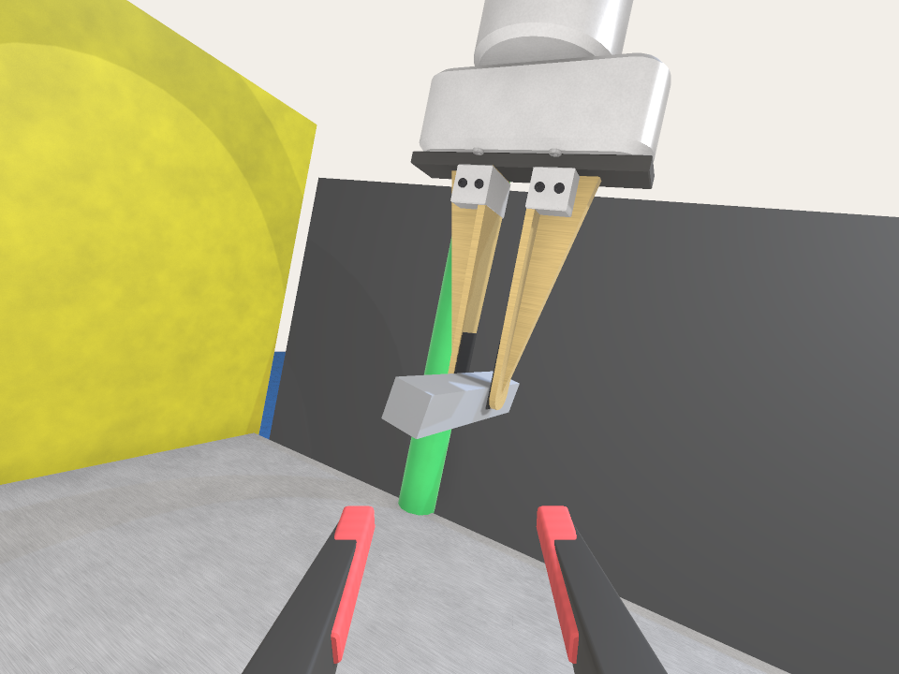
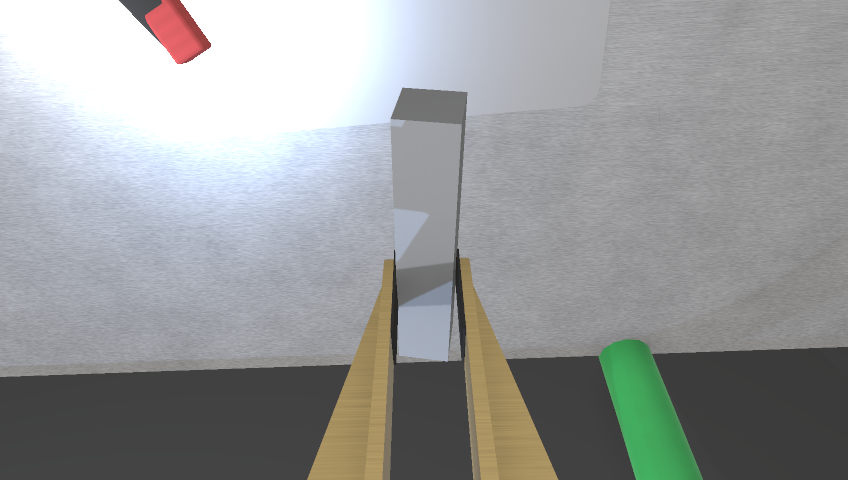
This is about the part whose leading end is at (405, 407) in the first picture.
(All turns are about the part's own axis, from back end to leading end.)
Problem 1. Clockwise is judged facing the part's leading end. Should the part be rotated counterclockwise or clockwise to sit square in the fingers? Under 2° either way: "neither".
counterclockwise

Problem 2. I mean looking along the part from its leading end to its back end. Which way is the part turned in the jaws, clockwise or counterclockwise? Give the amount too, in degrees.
9° clockwise
